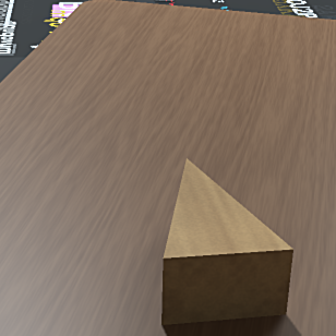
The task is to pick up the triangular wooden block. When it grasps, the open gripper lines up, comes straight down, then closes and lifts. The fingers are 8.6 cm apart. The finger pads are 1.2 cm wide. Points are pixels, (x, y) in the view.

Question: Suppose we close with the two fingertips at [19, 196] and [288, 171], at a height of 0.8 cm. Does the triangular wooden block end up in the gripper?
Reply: No
